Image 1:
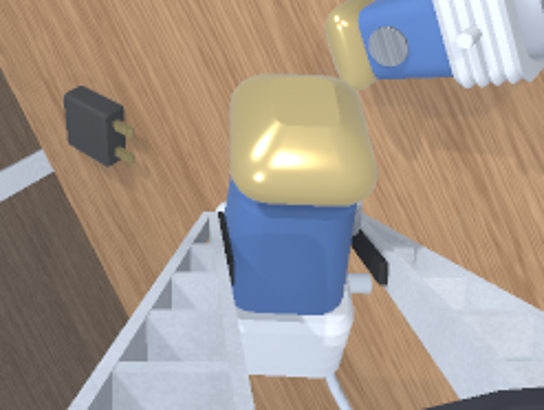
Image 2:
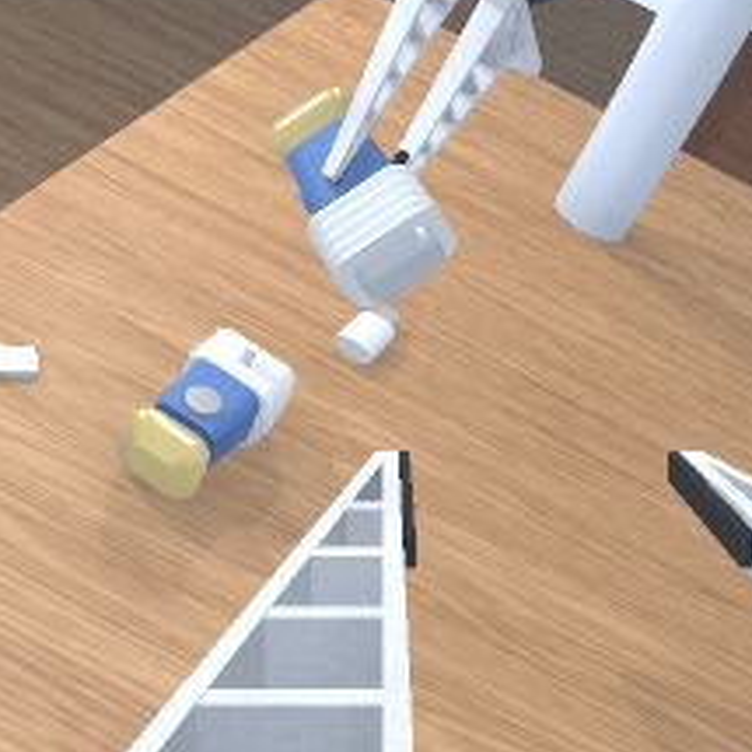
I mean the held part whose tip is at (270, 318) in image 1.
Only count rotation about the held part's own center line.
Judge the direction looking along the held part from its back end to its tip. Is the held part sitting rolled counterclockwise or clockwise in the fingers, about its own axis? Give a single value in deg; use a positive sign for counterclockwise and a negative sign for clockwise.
-3.1

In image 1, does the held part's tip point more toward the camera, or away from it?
Away
